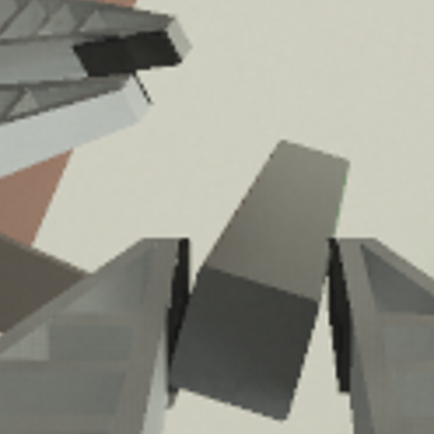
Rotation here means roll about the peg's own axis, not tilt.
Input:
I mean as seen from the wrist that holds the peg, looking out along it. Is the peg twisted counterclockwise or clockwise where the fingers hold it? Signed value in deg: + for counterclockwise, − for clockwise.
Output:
-16
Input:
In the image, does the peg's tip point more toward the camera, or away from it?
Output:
away
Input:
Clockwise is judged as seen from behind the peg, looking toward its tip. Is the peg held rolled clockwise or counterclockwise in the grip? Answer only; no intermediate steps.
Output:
clockwise
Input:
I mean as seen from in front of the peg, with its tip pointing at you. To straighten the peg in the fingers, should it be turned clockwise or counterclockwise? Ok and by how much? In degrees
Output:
clockwise, 16°
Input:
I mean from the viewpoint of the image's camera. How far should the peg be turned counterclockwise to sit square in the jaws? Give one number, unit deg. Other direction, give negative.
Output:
16
